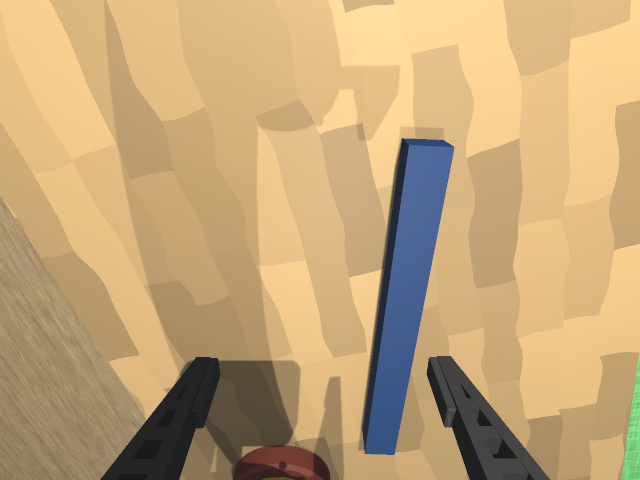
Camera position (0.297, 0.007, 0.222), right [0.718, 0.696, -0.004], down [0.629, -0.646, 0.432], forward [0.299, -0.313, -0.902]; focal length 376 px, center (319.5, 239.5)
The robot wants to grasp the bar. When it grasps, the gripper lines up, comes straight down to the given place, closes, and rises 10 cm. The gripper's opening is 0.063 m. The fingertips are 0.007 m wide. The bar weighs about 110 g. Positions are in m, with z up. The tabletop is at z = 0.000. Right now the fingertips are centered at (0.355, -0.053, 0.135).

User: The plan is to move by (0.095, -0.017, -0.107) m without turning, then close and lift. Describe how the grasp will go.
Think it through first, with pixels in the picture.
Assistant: Open fingertips: (360, 336) and (457, 335)
Their height above the table: 0.028 m
Way in: clear.
Between the pads: nothing. They close 0.008 m short of it.
Answer: The fingers miss it, and close on air.
